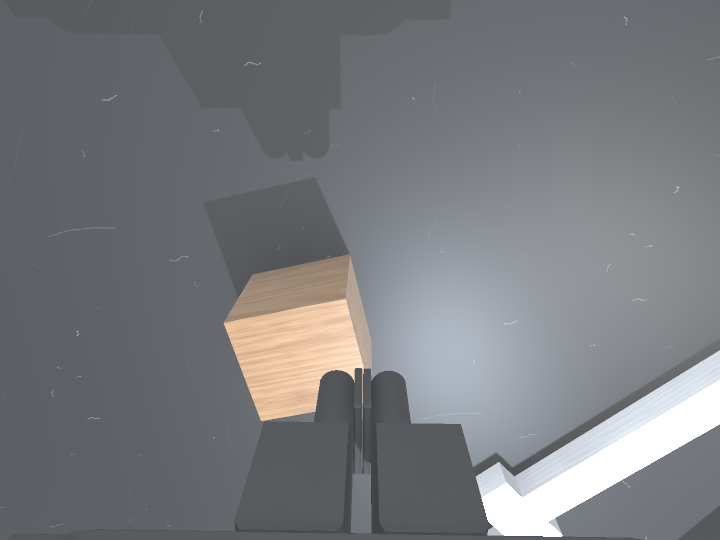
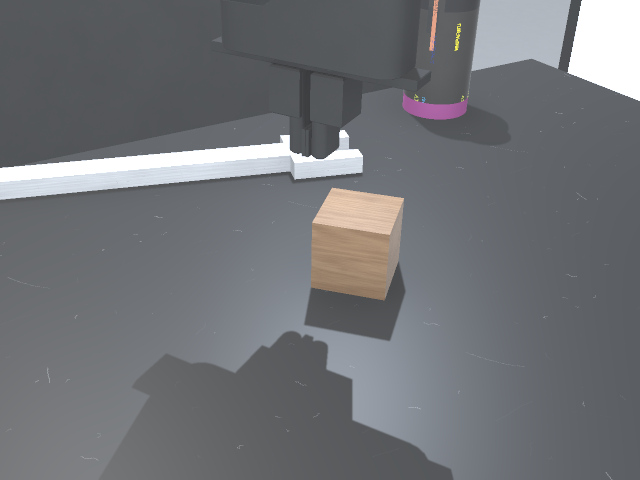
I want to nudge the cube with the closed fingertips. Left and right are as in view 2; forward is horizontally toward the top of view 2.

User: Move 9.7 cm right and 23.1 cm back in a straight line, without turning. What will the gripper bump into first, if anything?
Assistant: Nothing
